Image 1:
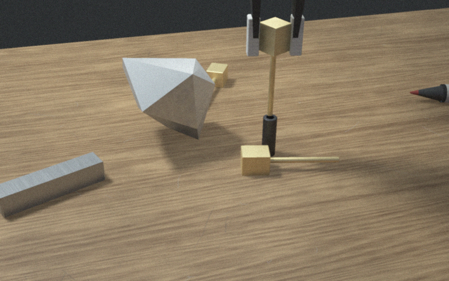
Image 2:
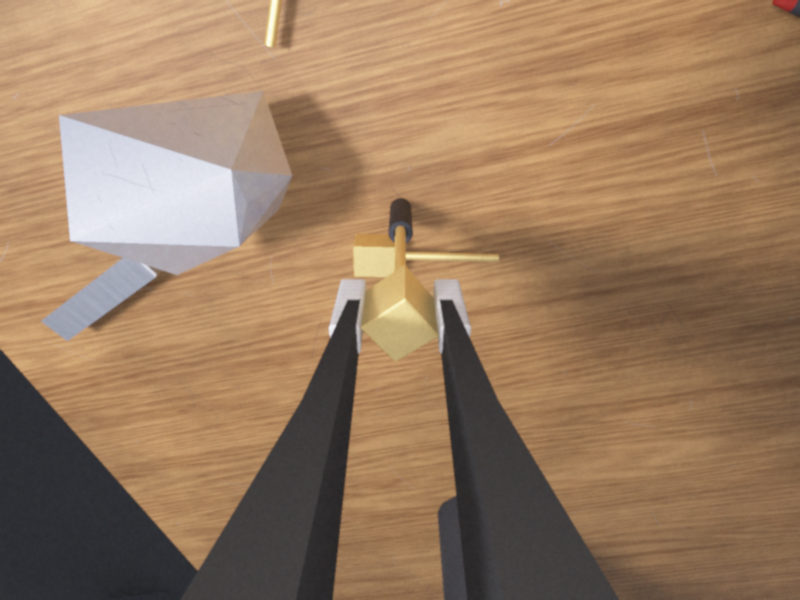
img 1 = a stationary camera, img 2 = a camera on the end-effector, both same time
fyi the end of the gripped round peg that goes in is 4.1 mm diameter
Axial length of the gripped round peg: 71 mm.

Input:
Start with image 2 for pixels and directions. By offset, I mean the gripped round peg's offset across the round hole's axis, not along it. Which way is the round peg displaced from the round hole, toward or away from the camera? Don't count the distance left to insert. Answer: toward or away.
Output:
toward

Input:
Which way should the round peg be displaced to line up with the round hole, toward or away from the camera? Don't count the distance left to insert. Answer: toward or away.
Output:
away

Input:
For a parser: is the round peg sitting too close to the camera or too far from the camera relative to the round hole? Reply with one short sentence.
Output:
It is too close to the camera.
